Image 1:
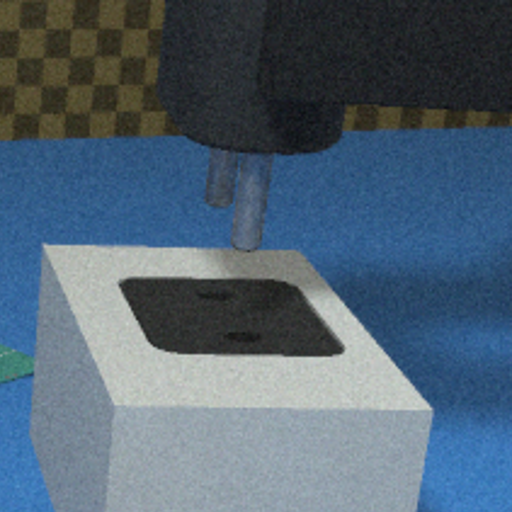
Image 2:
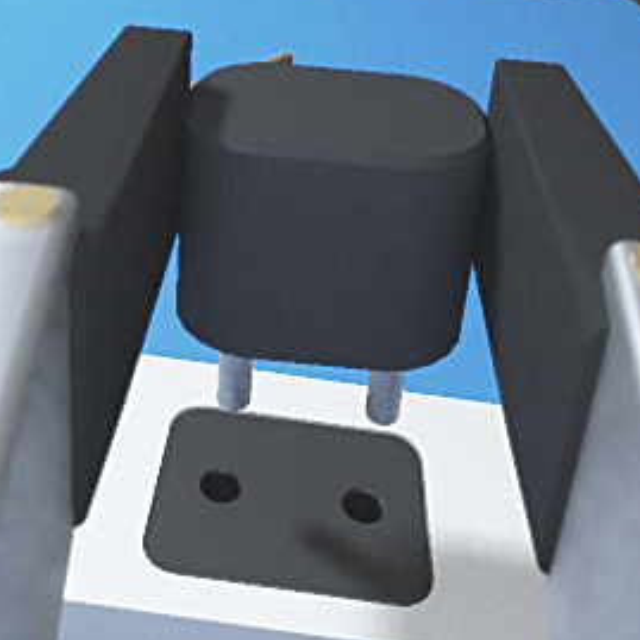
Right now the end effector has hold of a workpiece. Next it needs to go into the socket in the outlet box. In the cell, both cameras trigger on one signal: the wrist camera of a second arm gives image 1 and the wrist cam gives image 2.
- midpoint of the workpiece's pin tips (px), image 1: (231, 225)
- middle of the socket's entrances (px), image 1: (227, 314)
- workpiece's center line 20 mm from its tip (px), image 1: (249, 90)
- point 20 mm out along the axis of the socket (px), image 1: (242, 183)
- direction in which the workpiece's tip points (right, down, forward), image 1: [-0.06, 0.87, 0.49]
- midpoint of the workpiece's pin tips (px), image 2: (307, 409)
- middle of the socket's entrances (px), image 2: (292, 495)
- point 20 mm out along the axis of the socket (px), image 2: (313, 375)
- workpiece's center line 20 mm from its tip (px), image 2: (320, 278)
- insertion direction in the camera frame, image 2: [-0.13, 0.91, 0.39]
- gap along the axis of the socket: 13.7 mm
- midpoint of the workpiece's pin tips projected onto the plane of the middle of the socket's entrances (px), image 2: (293, 489)
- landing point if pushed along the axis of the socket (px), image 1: (220, 314)

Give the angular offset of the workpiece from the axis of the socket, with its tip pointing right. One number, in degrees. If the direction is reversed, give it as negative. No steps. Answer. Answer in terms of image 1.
-1

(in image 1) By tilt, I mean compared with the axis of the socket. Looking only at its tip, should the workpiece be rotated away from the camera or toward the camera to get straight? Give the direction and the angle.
Toward the camera, 3°

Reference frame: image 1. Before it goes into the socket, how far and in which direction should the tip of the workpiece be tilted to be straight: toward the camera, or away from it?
3° toward the camera

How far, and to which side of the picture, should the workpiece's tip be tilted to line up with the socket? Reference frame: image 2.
3° to the left

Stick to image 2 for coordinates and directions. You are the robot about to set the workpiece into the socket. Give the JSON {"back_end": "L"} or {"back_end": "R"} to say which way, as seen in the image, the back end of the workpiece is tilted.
{"back_end": "L"}
